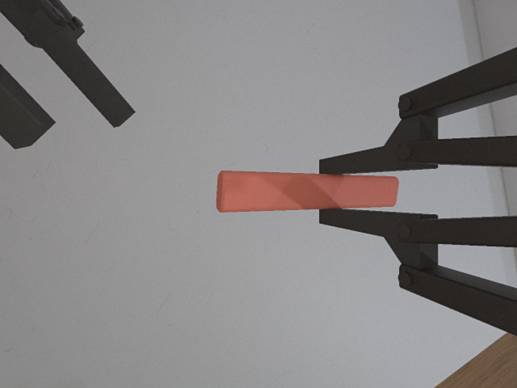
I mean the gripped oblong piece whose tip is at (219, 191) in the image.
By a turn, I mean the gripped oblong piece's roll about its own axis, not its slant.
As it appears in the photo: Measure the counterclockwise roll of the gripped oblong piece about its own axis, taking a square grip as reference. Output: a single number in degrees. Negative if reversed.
-9
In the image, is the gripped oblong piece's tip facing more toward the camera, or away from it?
toward
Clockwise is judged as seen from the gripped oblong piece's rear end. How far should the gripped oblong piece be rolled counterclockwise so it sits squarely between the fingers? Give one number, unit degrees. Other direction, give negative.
-9
